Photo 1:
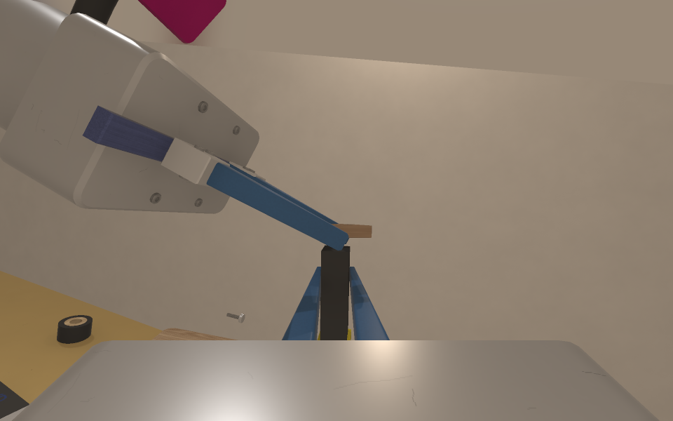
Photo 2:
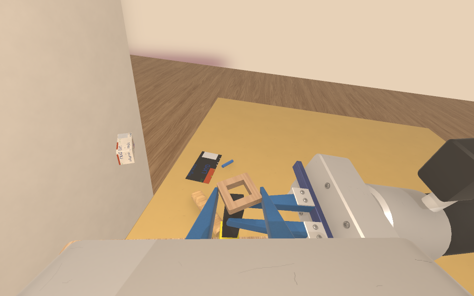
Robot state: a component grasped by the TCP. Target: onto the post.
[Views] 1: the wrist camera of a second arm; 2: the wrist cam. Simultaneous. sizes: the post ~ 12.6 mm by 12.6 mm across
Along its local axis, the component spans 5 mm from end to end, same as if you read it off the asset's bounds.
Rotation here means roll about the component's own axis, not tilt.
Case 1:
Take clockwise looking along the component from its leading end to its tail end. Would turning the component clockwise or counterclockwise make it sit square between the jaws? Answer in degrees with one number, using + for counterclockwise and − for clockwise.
23.6
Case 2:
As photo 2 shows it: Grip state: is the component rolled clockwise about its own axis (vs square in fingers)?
no
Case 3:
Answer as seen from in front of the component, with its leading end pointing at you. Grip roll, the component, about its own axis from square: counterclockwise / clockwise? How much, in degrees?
23.6° clockwise
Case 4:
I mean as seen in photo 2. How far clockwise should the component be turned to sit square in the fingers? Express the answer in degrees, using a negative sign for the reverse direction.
23.6
